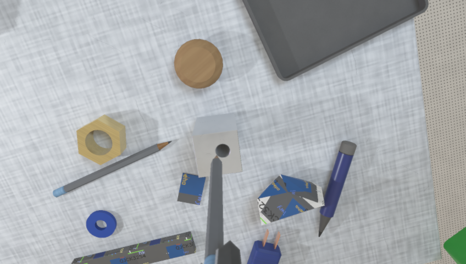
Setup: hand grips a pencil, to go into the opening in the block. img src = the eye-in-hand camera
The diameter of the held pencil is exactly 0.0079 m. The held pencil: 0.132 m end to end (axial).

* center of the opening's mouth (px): (222, 150)
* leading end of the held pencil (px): (216, 155)
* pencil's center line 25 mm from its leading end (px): (216, 168)
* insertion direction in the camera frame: [-0.04, -0.28, 0.96]
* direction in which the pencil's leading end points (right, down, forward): [-0.04, -0.28, 0.96]
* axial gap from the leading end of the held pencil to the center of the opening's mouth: 22.9 mm
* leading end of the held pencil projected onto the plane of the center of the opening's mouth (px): (216, 145)
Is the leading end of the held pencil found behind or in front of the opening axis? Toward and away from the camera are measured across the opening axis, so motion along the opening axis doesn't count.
in front
